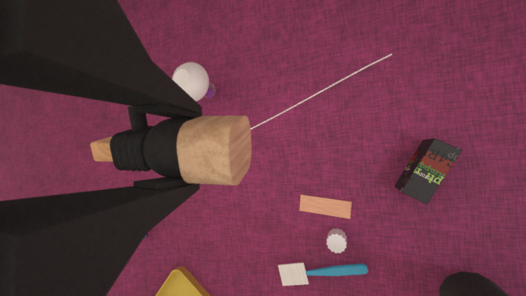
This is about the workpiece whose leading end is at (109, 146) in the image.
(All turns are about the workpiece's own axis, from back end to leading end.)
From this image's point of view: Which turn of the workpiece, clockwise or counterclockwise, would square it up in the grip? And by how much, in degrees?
17° clockwise

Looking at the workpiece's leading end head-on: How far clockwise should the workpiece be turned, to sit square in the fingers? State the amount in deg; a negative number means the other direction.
-17

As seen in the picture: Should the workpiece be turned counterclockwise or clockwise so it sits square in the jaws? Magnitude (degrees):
17° clockwise
